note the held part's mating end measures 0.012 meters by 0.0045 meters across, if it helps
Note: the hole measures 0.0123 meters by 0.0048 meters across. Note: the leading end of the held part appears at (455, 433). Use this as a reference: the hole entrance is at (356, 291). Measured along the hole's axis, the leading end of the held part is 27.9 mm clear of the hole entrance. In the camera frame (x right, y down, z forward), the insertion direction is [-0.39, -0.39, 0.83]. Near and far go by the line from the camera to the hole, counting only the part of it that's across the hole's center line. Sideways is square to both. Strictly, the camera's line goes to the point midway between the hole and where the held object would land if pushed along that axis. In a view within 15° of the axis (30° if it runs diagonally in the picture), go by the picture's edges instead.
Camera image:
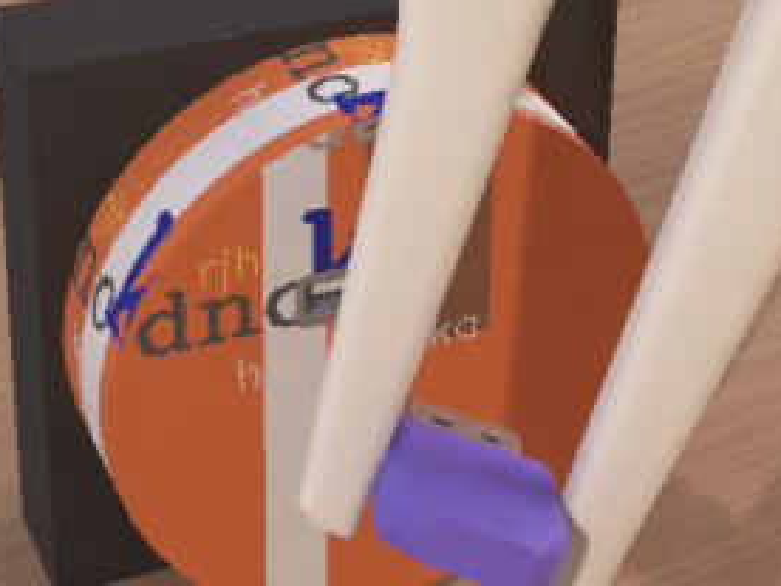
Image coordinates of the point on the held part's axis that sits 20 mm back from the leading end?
(466, 498)
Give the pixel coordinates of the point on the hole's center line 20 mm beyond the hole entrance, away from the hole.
(425, 390)
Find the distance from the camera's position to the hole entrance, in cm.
27.6 cm
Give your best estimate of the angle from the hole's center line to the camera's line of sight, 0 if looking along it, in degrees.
39.7°
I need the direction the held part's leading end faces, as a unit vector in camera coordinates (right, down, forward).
[-0.04, -0.09, 1.00]
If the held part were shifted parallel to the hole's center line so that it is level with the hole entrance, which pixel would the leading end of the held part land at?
(356, 291)
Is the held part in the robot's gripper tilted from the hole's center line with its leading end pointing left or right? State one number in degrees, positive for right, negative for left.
7.6
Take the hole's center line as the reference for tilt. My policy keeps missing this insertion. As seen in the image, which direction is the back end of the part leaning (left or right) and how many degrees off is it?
Left, 7.6 degrees
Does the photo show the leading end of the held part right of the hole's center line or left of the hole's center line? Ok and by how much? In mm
right, 0.1 mm
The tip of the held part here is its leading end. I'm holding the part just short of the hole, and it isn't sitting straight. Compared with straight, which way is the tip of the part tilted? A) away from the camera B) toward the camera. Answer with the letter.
A
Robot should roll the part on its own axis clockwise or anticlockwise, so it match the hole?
anticlockwise
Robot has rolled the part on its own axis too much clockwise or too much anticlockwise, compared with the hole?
clockwise
